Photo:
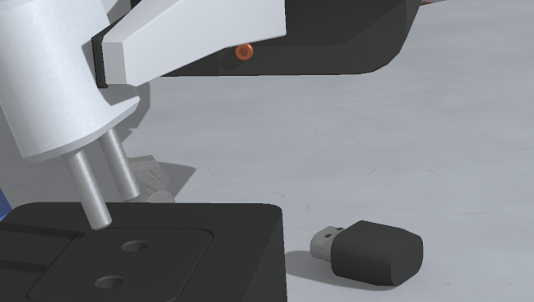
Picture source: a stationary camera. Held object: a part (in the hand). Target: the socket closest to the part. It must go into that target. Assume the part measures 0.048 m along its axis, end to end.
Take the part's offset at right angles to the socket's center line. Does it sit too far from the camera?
Yes.

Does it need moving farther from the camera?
No.

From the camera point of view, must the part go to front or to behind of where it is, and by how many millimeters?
To front, 2 mm

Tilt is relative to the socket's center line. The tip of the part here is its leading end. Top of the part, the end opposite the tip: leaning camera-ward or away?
Away

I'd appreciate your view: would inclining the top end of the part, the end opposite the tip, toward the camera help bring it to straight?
Yes

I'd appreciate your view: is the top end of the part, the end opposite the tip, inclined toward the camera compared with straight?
No

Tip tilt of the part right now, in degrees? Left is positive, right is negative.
-16°

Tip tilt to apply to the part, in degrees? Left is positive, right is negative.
+16°
